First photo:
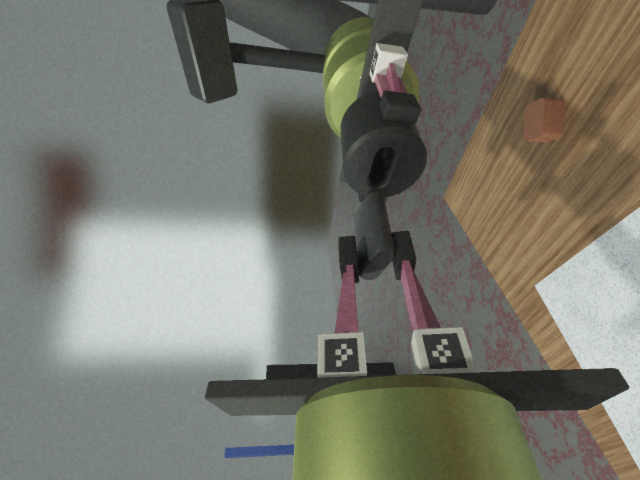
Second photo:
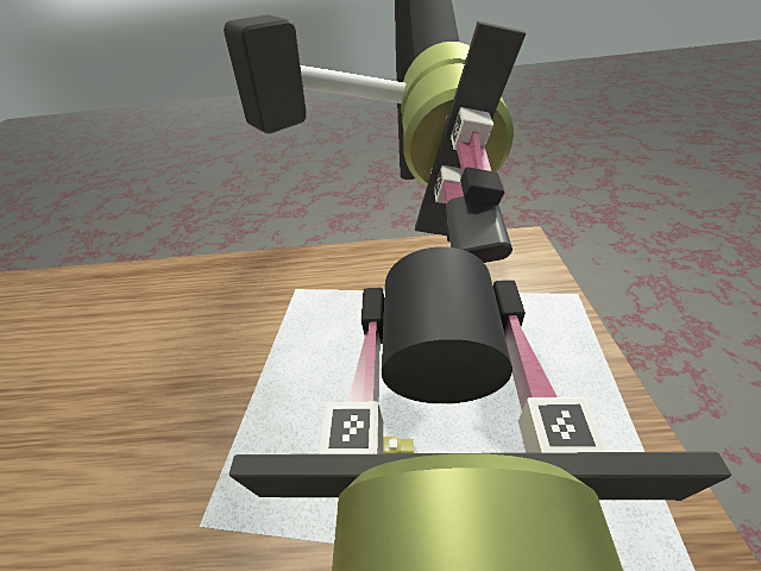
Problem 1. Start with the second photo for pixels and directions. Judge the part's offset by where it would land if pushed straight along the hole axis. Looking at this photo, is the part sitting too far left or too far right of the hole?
It's sitting too far right.
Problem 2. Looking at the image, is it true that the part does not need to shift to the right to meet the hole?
Yes
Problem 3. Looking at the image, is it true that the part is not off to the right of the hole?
No
